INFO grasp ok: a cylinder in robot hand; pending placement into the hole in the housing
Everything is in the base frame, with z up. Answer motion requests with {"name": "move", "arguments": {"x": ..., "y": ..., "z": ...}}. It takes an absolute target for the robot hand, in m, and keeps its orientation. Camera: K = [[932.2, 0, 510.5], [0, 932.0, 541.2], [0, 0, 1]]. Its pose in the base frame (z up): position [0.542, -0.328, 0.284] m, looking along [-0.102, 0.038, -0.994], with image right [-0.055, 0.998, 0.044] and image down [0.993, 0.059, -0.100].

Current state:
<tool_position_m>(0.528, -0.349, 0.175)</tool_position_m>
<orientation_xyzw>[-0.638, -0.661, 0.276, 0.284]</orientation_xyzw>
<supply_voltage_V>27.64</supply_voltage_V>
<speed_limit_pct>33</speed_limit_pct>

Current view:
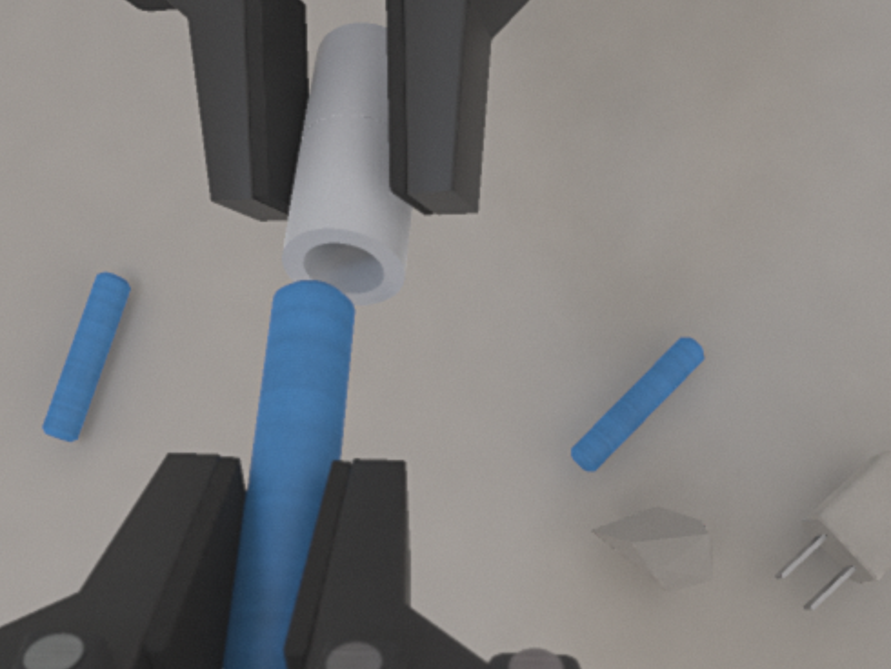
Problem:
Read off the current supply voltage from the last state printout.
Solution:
27.64 V
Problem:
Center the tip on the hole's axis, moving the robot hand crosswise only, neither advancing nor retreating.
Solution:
{"name": "move", "arguments": {"x": 0.529, "y": -0.347, "z": 0.172}}
